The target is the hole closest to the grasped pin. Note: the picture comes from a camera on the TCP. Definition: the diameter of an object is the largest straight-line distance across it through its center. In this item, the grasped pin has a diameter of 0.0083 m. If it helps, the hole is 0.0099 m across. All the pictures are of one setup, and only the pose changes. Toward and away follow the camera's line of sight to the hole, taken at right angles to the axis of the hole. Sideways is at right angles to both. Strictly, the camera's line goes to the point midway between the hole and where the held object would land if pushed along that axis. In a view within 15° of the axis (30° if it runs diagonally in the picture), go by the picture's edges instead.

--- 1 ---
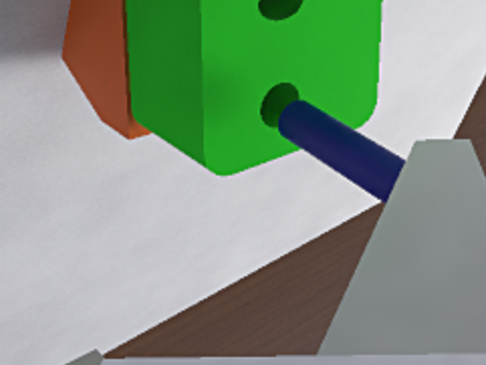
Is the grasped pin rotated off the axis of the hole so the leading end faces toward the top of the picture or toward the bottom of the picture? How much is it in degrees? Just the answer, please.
3 degrees up
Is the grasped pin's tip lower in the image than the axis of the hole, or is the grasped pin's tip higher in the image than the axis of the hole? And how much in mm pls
1 mm lower
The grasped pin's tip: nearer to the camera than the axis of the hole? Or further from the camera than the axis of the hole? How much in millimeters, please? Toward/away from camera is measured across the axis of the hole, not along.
1 mm nearer
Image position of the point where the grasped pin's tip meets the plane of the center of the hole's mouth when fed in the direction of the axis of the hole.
(273, 107)

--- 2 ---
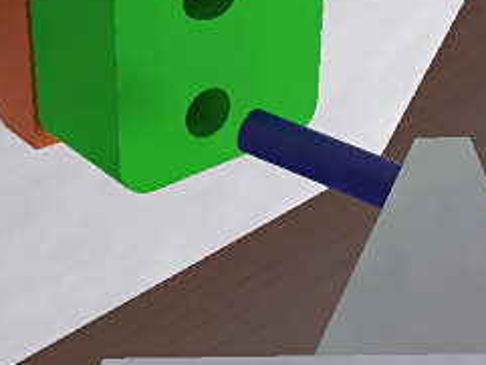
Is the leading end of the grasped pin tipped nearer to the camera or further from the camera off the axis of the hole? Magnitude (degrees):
17 degrees nearer
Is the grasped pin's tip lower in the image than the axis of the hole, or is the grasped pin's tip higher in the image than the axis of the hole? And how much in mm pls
1 mm higher
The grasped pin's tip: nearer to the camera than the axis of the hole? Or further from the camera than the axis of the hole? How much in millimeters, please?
1 mm further
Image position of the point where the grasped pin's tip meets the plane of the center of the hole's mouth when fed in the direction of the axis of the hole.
(216, 111)

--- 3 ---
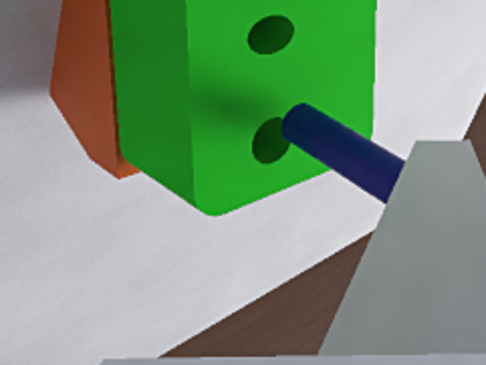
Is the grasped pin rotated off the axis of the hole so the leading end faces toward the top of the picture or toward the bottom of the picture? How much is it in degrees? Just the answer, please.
4 degrees up
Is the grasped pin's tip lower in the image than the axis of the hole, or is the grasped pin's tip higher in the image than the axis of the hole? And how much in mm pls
5 mm higher
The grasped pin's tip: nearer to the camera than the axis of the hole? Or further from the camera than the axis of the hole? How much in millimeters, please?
0 mm
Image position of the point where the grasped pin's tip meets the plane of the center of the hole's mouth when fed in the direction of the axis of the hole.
(287, 117)

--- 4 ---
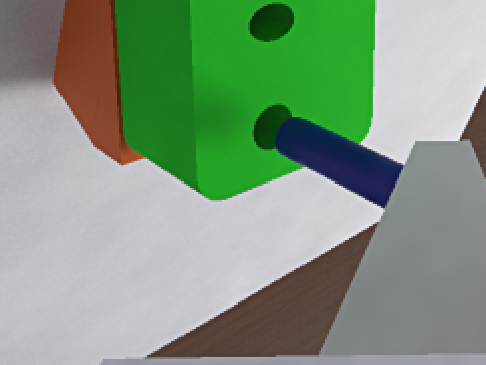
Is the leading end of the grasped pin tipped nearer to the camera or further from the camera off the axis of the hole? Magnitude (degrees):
0 degrees
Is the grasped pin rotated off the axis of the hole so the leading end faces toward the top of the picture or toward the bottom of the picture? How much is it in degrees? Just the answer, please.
0 degrees
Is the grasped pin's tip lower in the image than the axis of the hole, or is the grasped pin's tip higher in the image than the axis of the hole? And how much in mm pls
0 mm
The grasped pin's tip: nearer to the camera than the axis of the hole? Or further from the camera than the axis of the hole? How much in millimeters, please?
0 mm
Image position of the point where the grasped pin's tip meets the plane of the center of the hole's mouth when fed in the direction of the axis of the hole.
(273, 127)

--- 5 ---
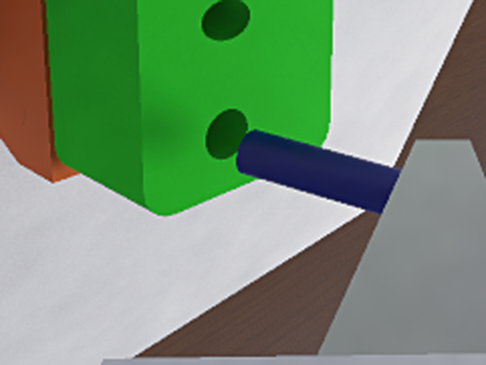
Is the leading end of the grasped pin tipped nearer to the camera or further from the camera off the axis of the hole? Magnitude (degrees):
14 degrees nearer
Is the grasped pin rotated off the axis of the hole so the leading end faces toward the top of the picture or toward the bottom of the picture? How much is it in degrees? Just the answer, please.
6 degrees down
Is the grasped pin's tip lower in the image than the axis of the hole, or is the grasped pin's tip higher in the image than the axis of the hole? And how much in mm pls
1 mm lower
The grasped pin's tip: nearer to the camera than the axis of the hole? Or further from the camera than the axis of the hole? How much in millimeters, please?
0 mm
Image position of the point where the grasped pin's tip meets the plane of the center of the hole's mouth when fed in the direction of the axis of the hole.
(223, 140)

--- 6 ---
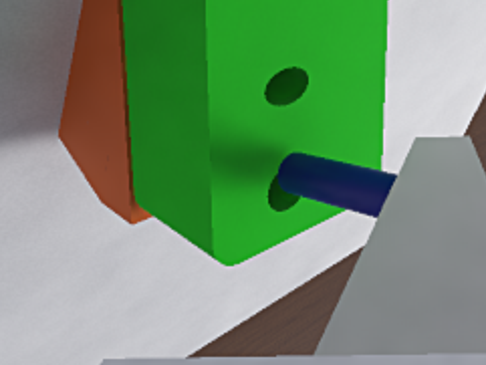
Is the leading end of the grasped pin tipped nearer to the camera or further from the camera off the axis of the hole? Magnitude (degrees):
8 degrees further
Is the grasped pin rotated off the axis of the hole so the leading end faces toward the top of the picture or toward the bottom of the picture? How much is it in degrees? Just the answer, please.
8 degrees down
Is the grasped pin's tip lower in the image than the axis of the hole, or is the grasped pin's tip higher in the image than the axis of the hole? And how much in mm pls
3 mm higher
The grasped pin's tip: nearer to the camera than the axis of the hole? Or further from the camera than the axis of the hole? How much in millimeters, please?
3 mm nearer
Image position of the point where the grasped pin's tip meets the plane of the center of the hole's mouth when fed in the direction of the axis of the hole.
(287, 169)
